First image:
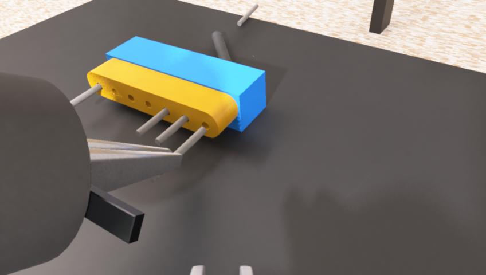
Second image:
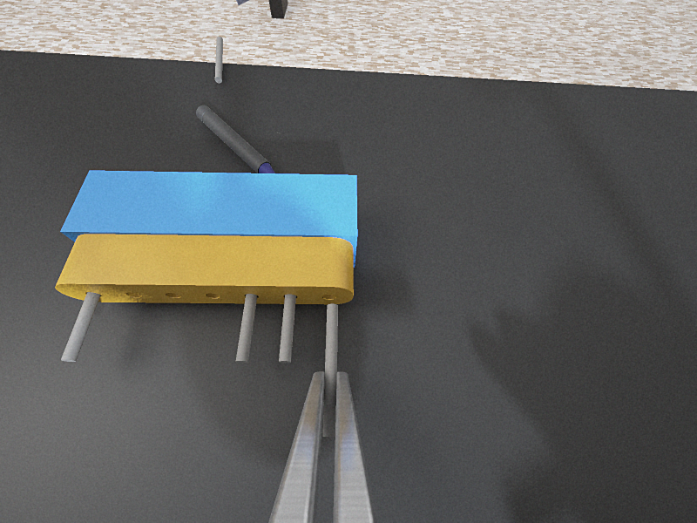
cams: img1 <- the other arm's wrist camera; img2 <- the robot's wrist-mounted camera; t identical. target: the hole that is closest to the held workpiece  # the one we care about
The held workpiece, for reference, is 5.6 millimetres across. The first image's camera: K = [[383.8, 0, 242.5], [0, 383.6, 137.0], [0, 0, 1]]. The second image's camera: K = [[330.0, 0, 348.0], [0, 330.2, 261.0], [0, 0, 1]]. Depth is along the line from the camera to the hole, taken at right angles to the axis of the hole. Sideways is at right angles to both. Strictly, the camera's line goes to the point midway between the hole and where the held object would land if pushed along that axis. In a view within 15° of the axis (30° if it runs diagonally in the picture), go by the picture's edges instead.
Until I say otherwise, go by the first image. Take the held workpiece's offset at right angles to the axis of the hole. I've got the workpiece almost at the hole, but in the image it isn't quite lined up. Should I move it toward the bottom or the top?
top

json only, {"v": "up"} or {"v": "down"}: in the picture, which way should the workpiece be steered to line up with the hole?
{"v": "up"}

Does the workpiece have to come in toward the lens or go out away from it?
out

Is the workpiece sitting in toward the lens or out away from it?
in
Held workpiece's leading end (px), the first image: [203, 129]
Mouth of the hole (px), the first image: [205, 125]
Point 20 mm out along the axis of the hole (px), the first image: [189, 140]
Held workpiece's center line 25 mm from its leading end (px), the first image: [182, 149]
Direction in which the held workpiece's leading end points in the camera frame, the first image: [0.53, -0.57, 0.62]
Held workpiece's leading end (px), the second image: [332, 305]
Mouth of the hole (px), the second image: [329, 297]
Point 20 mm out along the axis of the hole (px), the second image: [328, 335]
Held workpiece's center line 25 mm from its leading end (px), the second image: [331, 356]
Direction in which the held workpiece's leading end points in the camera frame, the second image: [0.00, -0.89, 0.46]
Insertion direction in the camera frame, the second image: [0.00, -0.89, 0.46]
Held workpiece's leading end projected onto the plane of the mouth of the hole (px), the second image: [332, 297]
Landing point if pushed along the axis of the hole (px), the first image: [207, 126]

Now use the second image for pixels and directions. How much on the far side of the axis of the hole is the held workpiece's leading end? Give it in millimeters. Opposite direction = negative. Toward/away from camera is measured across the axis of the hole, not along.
-0.2
